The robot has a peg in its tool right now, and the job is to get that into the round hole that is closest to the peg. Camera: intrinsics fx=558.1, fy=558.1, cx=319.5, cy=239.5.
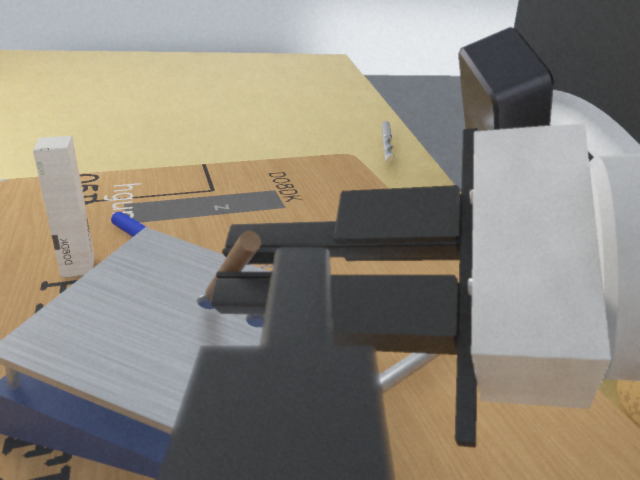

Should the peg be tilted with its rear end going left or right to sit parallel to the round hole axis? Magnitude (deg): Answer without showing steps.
10° left
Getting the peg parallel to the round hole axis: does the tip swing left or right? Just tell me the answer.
right
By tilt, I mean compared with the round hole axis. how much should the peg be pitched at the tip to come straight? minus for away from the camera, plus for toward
+32°
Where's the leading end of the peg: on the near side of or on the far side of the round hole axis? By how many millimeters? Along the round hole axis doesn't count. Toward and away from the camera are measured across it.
0.4 mm to the near side
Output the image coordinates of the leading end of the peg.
[214, 293]
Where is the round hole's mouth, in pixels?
[208, 301]
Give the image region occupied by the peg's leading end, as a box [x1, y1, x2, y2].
[205, 284, 222, 301]
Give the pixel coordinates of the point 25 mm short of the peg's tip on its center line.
[227, 273]
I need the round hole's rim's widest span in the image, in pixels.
22
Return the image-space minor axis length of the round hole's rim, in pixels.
14
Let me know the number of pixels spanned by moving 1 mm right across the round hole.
2.2
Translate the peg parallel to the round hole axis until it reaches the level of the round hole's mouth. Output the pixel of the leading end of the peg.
[212, 302]
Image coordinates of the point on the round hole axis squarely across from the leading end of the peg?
[210, 292]
